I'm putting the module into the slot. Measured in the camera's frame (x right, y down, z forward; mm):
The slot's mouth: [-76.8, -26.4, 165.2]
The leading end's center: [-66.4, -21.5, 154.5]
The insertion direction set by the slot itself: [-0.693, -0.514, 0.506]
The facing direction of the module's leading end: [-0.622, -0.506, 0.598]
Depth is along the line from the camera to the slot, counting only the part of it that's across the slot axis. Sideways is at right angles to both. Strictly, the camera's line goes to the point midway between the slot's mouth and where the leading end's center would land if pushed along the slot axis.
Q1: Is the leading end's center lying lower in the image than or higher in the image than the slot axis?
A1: Higher
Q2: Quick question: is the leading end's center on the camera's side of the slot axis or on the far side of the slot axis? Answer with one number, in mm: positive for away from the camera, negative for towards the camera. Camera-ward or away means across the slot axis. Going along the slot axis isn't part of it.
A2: -4
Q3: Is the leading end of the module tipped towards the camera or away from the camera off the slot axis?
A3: Away
